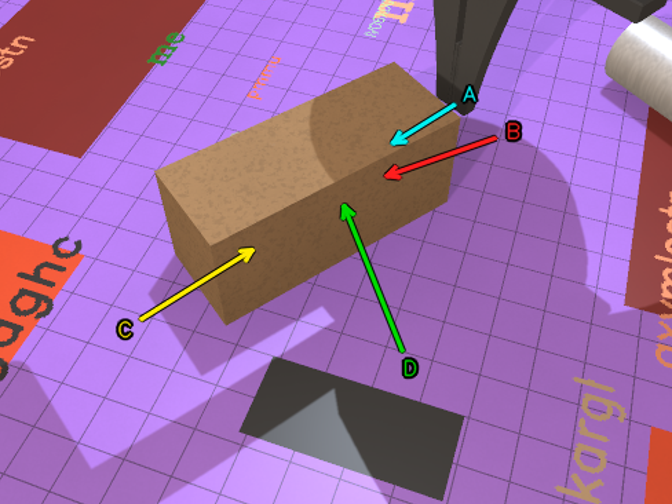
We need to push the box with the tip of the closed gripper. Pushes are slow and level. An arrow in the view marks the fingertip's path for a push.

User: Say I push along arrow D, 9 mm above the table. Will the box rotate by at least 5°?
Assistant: Yes.
